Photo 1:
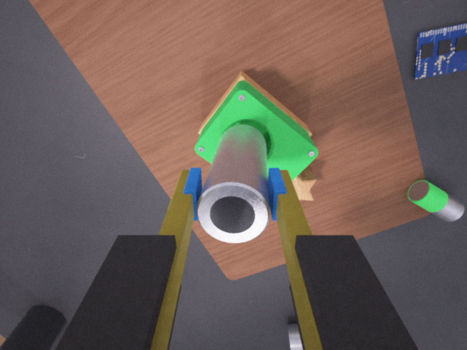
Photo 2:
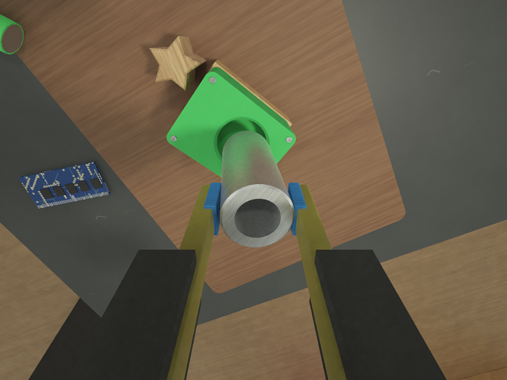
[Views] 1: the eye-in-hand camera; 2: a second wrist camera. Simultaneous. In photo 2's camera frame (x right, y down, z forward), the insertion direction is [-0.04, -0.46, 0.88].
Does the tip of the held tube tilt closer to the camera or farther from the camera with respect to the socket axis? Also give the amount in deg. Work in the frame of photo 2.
0°
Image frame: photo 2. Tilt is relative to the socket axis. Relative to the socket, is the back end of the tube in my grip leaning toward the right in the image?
Yes
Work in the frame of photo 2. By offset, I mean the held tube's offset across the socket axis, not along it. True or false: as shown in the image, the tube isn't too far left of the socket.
True
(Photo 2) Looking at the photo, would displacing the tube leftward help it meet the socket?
Yes
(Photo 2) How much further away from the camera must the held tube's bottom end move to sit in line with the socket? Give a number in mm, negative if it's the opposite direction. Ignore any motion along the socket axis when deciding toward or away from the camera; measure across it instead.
-3
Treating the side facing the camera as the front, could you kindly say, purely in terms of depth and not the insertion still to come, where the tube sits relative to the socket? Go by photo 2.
Behind it
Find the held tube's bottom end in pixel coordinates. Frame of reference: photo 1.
[242, 147]
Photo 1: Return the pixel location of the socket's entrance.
[246, 145]
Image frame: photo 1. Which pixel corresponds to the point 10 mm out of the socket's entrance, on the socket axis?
[246, 150]
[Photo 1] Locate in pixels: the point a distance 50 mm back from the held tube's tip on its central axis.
[237, 179]
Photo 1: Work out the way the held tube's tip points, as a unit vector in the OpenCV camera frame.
[0.08, -0.46, 0.88]
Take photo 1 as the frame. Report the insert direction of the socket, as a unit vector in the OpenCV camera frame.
[0.04, -0.46, 0.89]
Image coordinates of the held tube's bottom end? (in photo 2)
[246, 154]
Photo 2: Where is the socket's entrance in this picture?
[241, 144]
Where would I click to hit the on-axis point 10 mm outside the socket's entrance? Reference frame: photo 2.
[241, 149]
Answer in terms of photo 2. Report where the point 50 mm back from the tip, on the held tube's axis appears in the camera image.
[251, 184]
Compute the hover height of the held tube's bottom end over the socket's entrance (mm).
12 mm
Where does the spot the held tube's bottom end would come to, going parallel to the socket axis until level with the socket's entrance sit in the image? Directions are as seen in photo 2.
[246, 148]
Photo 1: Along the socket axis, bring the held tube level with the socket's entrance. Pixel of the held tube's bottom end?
[242, 141]
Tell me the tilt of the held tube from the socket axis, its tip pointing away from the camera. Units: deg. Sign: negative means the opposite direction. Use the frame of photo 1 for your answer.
0
